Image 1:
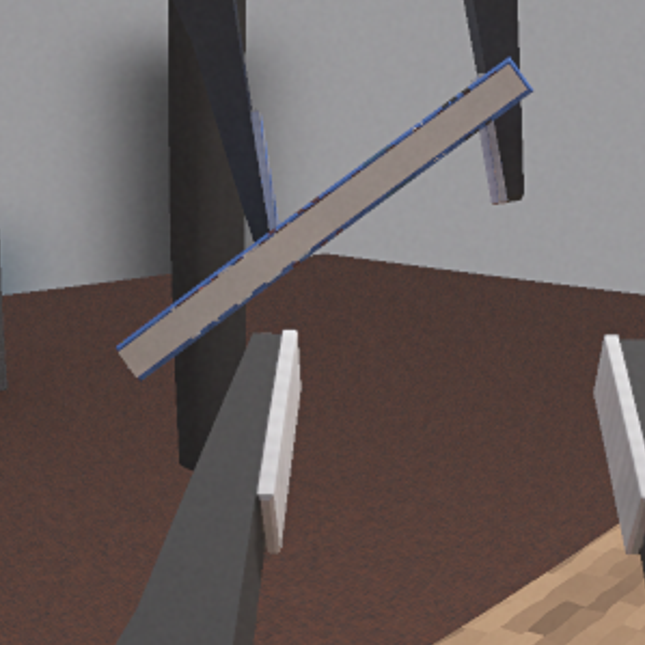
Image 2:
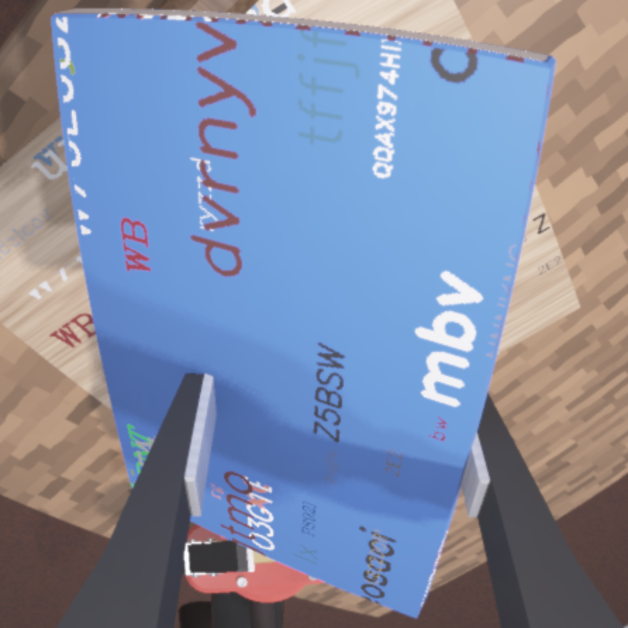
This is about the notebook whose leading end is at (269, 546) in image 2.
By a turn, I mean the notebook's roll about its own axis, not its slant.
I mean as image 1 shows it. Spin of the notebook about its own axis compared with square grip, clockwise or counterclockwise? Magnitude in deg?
counterclockwise, 27°
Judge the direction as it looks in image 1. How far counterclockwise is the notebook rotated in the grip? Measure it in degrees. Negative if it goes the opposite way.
27
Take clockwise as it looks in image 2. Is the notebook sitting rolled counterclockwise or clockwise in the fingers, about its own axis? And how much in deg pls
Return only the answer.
clockwise, 27°
